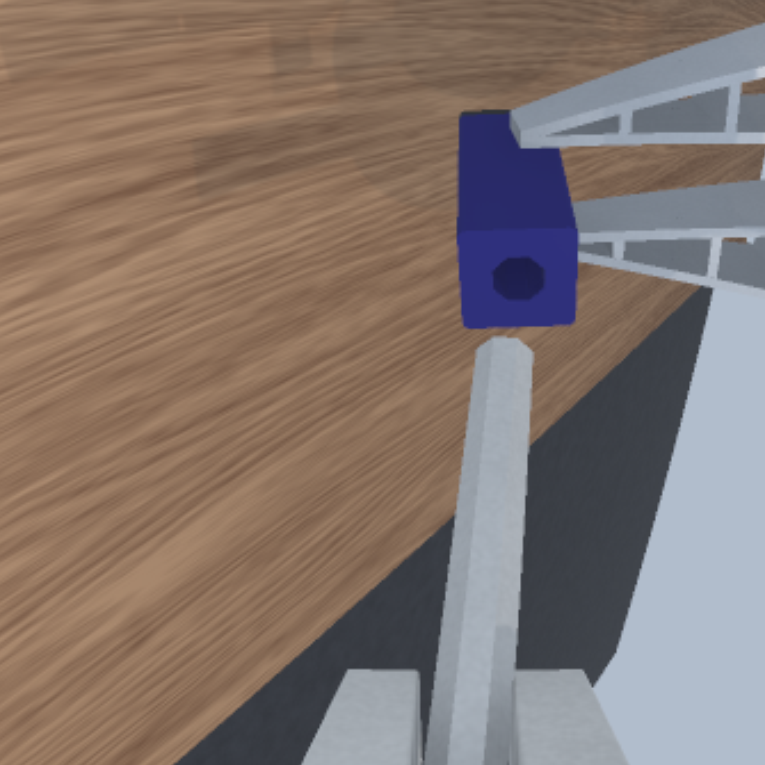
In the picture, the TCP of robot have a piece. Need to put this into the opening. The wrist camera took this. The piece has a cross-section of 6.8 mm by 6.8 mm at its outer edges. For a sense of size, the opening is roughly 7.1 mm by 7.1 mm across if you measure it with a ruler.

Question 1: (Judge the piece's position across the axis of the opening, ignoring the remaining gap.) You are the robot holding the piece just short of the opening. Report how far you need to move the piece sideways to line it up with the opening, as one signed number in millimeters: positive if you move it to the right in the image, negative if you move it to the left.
+3 mm
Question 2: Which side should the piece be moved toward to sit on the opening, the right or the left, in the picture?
right
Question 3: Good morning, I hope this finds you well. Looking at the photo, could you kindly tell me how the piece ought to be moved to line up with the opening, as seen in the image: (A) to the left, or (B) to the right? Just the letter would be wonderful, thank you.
B
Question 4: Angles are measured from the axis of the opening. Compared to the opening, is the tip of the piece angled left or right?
Right.
